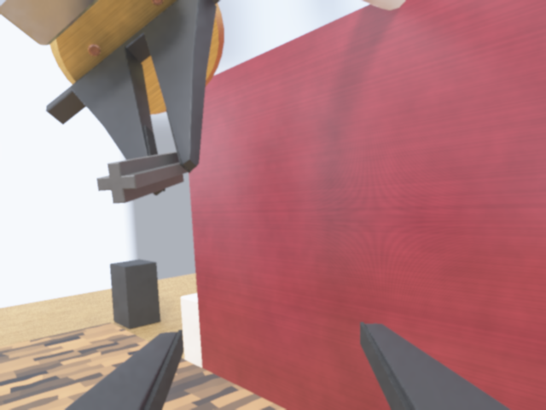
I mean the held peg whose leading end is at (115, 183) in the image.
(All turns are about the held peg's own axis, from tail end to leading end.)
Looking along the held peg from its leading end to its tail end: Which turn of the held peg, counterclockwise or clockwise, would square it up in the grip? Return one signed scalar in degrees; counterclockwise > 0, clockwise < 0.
30
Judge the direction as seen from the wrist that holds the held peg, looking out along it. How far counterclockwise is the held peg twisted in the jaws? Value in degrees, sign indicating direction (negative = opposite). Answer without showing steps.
30
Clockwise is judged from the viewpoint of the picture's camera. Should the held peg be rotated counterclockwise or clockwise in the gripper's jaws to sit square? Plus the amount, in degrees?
30° counterclockwise
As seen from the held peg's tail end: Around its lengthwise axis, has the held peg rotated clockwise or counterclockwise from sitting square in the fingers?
Counterclockwise
